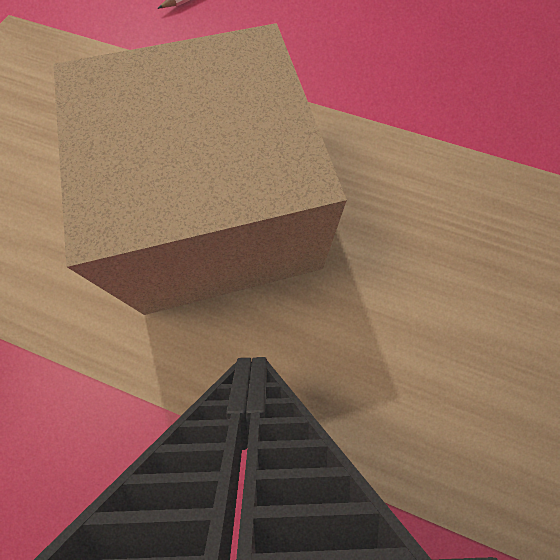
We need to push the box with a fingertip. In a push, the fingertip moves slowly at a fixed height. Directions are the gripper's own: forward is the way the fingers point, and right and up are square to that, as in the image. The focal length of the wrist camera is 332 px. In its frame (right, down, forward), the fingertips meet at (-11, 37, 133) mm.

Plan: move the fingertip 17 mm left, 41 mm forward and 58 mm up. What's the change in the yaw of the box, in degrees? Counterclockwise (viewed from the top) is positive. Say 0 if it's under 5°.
0

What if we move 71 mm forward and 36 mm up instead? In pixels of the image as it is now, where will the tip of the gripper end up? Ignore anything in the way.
(256, 250)

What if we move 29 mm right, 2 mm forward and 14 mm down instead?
(324, 397)
